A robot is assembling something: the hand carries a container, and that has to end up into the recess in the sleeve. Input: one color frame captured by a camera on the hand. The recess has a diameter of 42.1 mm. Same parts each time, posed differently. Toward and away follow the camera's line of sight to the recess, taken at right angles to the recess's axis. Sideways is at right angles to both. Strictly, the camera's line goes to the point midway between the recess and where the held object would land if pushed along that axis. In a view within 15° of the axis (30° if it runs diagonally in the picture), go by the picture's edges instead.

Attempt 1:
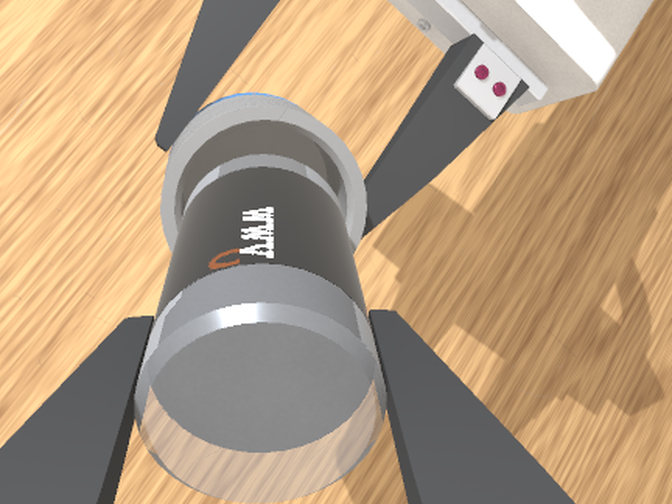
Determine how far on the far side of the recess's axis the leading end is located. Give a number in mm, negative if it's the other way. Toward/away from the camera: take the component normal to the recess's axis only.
1.9

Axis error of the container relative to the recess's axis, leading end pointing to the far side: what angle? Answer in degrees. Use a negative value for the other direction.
-6.2
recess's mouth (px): x=266, y=211

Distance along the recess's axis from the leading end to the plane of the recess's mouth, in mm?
Can't tell exactly when looking along the axis: probably 2 to 21 mm. A look from the side would help.

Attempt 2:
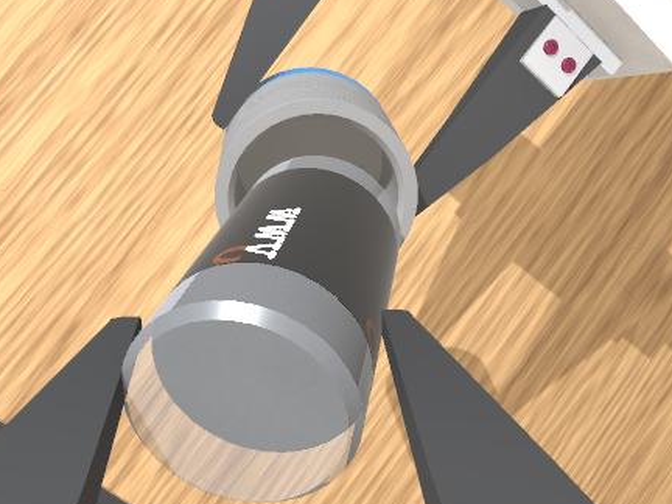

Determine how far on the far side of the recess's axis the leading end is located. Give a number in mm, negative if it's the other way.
3.1

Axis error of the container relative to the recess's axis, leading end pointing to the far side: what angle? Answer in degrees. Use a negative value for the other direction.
2.3
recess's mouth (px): x=317, y=201
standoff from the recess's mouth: 10.8 mm

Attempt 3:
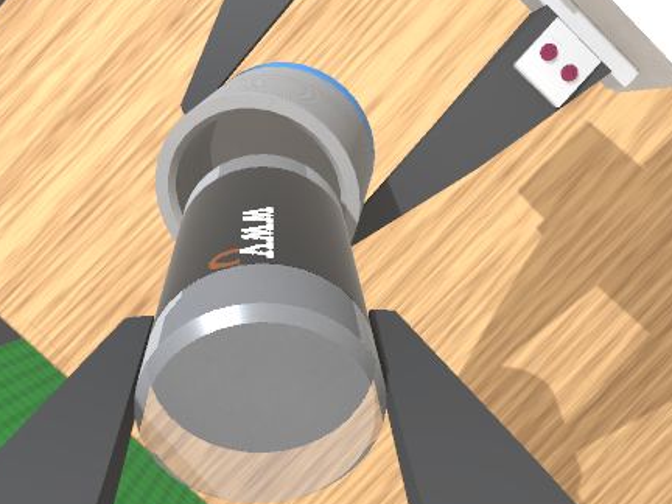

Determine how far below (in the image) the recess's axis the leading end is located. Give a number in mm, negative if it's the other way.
5.0

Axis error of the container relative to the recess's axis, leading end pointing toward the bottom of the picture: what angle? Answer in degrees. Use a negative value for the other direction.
-0.1
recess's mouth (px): x=256, y=198
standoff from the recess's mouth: 6.5 mm

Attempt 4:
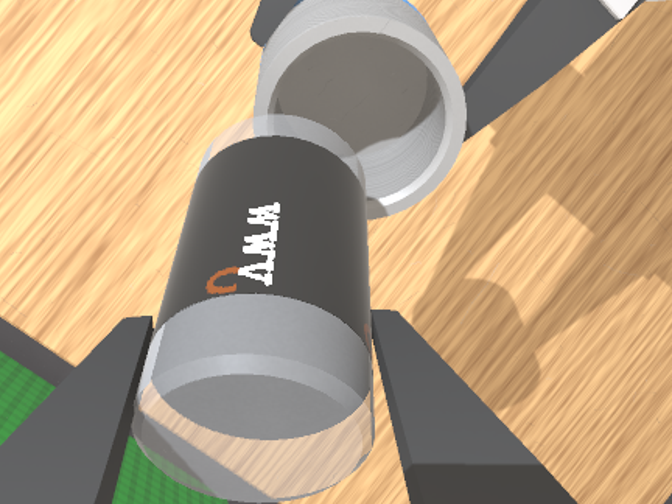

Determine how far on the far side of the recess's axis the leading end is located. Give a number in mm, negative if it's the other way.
8.1

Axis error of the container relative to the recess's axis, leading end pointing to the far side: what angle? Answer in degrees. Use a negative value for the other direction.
-8.1
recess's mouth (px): x=360, y=127
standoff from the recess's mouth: 11.5 mm

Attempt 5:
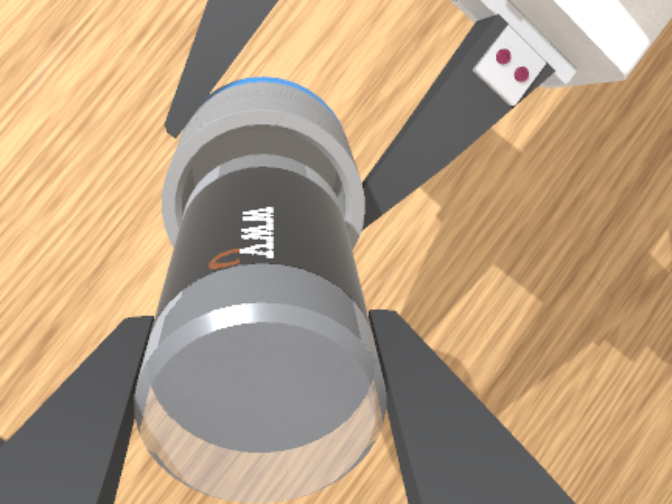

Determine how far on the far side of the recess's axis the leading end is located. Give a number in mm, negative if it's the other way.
0.0

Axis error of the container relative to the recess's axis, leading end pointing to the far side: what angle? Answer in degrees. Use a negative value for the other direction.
0.0
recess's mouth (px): x=264, y=211
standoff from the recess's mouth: 11.3 mm

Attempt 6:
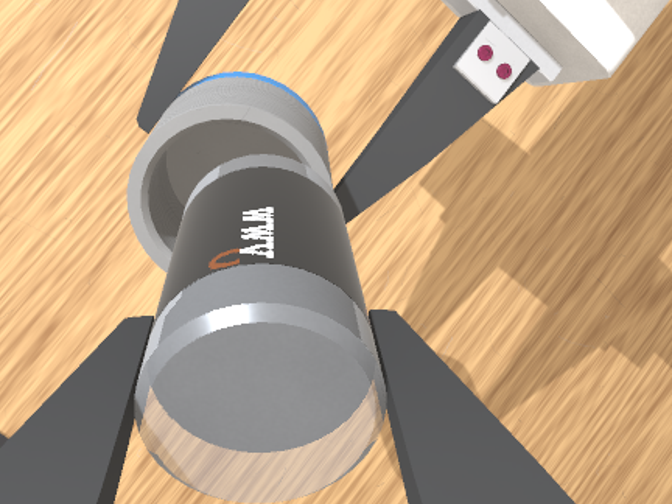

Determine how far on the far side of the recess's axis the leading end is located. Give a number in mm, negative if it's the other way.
0.2
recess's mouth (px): x=232, y=207
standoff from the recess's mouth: 9.6 mm

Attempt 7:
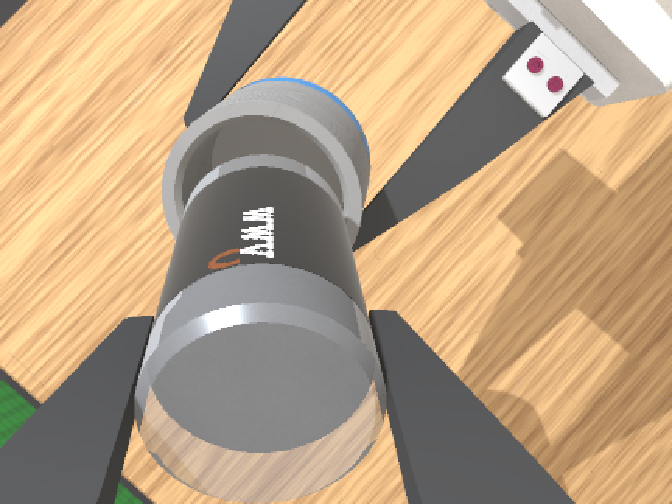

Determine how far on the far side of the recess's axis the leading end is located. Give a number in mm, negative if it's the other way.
0.7
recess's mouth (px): x=261, y=203
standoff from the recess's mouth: 10.9 mm

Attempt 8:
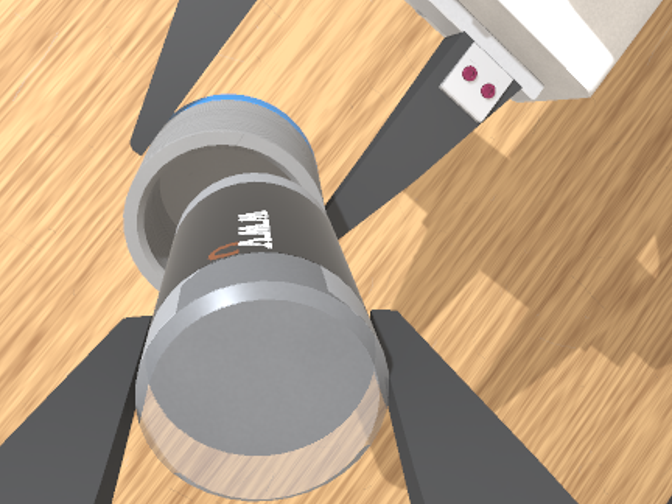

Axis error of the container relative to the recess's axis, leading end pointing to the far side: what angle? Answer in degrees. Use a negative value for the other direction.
6.5
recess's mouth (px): x=227, y=229
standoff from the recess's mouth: 11.6 mm
